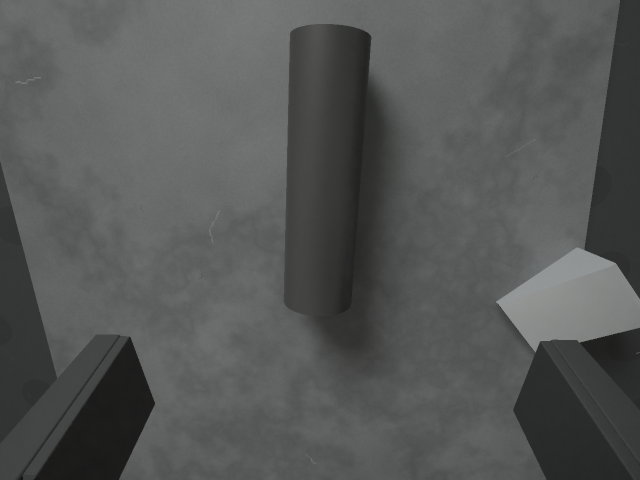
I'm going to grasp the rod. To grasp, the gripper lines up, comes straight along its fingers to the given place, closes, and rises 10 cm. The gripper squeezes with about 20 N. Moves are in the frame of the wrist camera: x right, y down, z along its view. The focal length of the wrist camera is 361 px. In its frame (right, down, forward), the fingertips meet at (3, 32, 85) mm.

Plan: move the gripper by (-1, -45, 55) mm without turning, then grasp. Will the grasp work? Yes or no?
Yes
